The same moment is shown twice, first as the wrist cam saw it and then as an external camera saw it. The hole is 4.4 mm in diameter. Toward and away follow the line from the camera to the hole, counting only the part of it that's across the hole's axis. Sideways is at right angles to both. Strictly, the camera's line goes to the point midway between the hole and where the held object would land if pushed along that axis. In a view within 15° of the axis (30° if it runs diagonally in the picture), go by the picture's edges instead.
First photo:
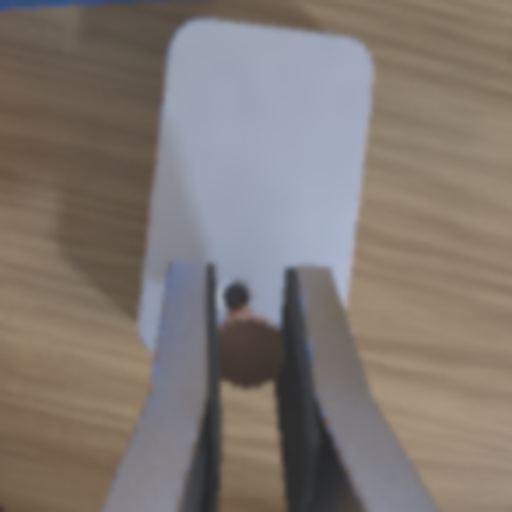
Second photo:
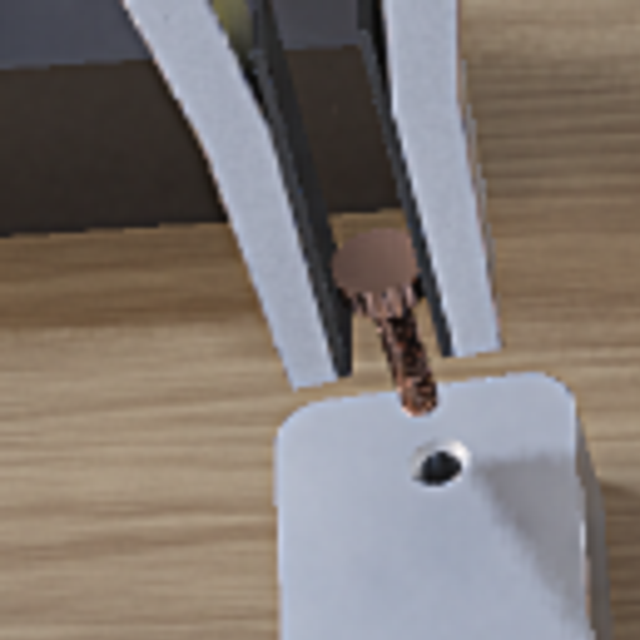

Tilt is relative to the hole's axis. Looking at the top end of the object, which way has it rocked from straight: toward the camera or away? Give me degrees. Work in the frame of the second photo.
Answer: Away from the camera, 5°
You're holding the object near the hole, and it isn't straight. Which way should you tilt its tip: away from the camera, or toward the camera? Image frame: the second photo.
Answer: away
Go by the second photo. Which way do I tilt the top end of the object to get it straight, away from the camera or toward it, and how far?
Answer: Toward the camera, 5 degrees
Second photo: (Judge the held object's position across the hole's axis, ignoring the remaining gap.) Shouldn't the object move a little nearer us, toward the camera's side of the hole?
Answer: Yes
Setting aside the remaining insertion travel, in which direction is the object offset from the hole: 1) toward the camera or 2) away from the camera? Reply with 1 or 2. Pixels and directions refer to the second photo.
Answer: 2
